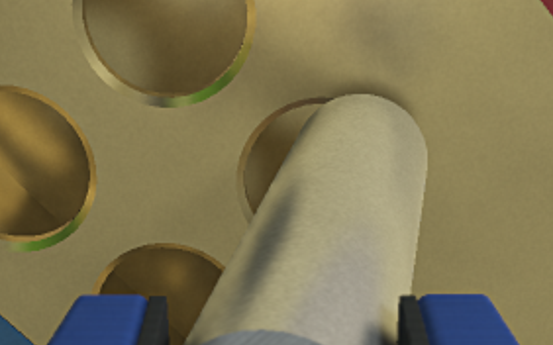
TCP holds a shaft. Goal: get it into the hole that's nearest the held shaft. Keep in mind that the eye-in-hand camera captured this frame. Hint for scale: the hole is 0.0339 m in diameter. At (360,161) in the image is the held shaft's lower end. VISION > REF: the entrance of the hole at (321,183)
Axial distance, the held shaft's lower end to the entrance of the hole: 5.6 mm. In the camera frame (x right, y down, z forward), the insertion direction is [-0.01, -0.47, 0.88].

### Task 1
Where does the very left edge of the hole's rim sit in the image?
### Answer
(245,196)
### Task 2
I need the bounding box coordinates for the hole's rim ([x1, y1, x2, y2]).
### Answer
[244, 106, 398, 255]
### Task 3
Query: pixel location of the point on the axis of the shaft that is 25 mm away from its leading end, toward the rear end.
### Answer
(348,198)
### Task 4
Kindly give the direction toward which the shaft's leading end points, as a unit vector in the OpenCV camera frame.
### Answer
[0.15, -0.46, 0.87]
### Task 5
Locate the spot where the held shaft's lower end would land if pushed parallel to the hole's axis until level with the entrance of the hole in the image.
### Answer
(358,153)
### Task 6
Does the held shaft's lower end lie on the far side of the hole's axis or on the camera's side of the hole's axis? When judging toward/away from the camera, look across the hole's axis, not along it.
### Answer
camera's side
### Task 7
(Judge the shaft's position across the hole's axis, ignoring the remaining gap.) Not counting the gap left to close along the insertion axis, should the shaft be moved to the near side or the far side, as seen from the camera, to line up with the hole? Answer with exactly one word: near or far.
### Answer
far
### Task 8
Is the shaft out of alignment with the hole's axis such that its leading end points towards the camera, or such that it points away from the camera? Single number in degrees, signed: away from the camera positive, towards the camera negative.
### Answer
+2
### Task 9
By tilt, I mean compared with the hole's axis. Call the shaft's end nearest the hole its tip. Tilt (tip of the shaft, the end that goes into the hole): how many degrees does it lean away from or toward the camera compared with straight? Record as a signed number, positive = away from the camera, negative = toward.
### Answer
2°
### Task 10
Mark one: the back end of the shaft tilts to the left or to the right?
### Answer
left
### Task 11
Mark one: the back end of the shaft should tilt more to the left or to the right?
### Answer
right
